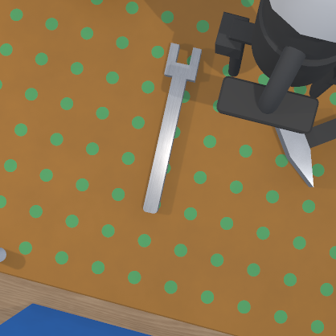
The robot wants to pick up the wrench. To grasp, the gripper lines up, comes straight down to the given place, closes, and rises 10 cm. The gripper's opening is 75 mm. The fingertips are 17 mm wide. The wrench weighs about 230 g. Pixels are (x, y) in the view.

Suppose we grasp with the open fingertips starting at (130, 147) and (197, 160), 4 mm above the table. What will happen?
It's held firmly, and lifts cleanly.
